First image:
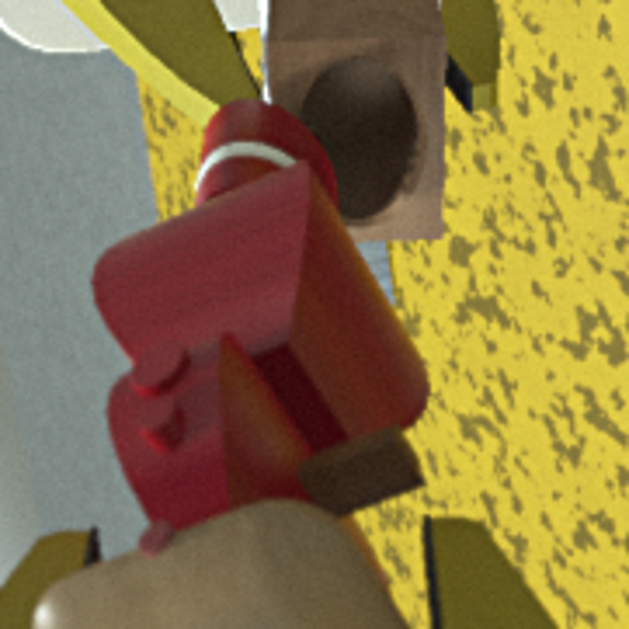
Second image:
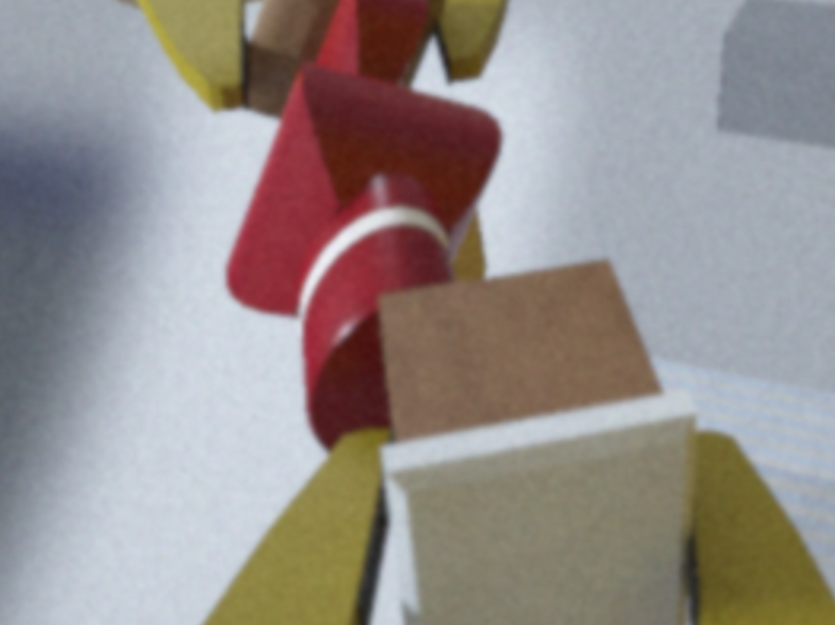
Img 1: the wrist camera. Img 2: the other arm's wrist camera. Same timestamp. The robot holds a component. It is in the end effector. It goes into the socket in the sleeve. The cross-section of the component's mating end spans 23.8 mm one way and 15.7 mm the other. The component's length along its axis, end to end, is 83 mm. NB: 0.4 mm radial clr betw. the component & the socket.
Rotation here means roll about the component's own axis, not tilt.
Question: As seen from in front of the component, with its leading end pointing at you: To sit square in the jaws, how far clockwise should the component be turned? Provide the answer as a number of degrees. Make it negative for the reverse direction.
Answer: -24.8
